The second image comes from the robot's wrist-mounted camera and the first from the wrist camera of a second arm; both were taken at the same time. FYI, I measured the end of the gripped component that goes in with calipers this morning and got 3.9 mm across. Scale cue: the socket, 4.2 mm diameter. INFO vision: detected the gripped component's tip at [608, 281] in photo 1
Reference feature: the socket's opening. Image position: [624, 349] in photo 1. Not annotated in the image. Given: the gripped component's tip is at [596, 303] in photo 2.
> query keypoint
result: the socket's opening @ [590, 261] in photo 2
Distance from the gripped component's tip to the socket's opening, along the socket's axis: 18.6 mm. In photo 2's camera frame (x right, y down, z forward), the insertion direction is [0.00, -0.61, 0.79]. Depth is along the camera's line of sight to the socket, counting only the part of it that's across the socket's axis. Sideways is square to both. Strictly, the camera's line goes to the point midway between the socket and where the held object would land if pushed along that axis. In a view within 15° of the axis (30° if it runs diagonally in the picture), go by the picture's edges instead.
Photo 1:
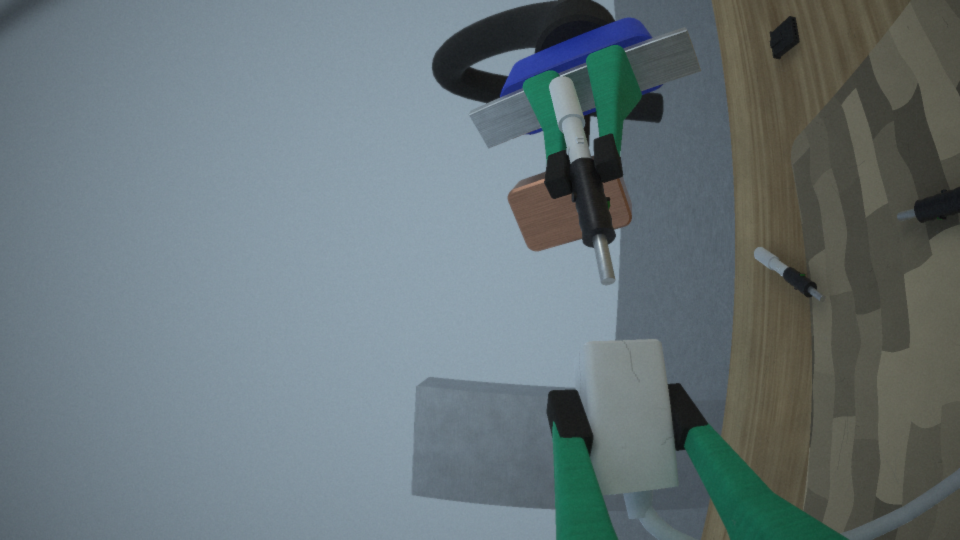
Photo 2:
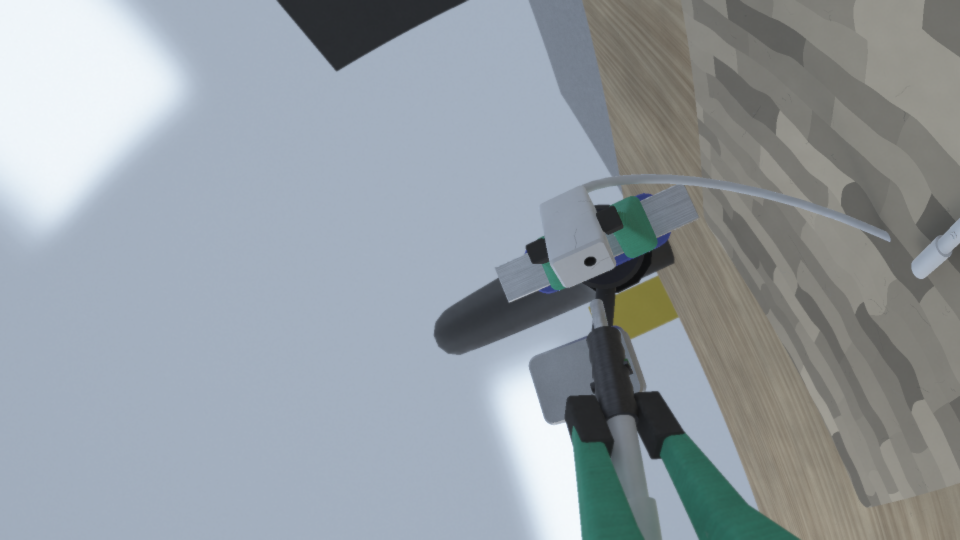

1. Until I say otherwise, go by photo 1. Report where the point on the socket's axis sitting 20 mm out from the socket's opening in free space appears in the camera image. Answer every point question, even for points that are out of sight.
[614, 276]
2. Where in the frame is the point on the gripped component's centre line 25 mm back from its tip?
[592, 206]
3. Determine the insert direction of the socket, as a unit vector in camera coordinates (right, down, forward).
[0.00, 0.86, -0.51]
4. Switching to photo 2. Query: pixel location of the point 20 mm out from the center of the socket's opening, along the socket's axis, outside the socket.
[603, 305]
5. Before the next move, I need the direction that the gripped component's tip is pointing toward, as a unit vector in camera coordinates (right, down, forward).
[0.05, -0.58, 0.81]
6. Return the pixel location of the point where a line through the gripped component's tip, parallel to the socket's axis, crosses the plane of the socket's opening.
[584, 263]
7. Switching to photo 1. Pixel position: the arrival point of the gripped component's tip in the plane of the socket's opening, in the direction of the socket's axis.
[617, 350]
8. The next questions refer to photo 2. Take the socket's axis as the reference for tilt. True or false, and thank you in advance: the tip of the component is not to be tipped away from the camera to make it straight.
True
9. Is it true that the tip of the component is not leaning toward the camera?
Yes
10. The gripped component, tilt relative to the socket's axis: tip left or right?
Right
